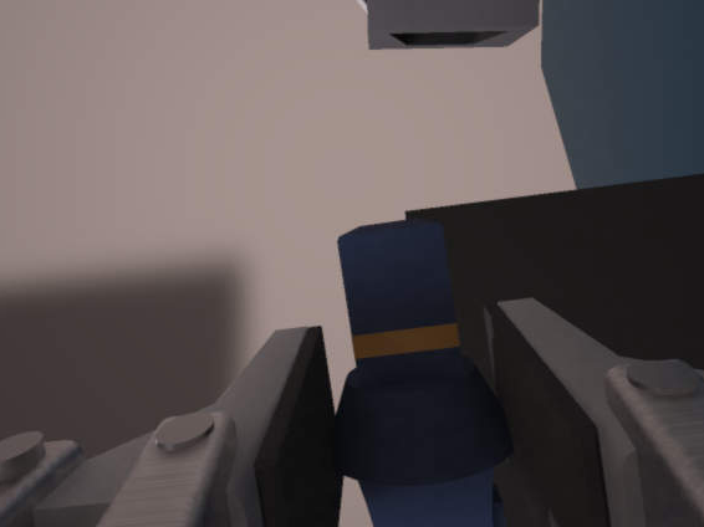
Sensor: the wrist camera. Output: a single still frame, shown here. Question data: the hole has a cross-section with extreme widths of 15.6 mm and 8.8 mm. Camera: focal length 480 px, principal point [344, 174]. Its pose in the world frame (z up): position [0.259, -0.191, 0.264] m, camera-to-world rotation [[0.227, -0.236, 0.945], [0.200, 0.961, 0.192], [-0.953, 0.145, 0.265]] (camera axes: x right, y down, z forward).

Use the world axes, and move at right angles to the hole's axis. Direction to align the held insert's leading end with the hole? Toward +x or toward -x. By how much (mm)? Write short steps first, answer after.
Move to the right ≈ 7.5 mm, along [0.08, 0.17, -0.98]
Move away from the viewer ≈ 5.1 mm, along [0.98, 0.14, 0.11]
x: 7.5 × 0.08 + 5.1 × 0.98 = 5.6 mm
Final answer: +x, 5.6 mm
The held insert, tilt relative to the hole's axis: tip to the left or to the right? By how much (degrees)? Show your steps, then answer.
Tip at [387, 225]
30 mm back along its center line: [420, 443]
If it were straight, that would be at [388, 438]
The difference has a component of 32.5 px to the right
At about 7.35 px/mm, that's 32.5 / 7.35 = 4.4 mm
Its back end leans asin(4.4 / 30) = 8° that way, so its tip points to the left
Final answer: left, 8°
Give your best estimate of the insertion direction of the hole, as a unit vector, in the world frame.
[0.16, -0.97, -0.16]
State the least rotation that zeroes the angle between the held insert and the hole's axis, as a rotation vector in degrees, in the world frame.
[9, 2, -1]
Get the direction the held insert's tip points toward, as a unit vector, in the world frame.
[0.18, -0.98, -0.01]
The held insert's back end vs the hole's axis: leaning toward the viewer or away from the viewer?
toward
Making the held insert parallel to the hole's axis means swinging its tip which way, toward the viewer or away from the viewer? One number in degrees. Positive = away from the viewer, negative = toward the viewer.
-2
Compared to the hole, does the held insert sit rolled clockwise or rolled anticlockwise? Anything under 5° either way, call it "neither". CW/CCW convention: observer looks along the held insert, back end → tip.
neither
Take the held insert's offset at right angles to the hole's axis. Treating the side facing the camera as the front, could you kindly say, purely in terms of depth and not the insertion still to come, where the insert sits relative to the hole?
In front of it
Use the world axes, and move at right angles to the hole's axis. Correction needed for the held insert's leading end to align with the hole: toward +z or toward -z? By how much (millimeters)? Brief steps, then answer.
Move to the right ≈ 7.5 mm, along [0.08, 0.17, -0.98]
Move away from the viewer ≈ 5.1 mm, along [0.98, 0.14, 0.11]
z: 7.5 × -0.98 + 5.1 × 0.11 = -6.8 mm
Final answer: -z, 6.8 mm
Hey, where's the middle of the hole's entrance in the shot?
[444, 39]
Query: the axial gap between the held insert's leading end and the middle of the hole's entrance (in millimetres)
25.3 mm
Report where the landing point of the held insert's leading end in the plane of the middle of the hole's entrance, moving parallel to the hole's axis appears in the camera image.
[387, 33]
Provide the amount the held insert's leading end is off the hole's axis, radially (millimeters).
9.0 mm
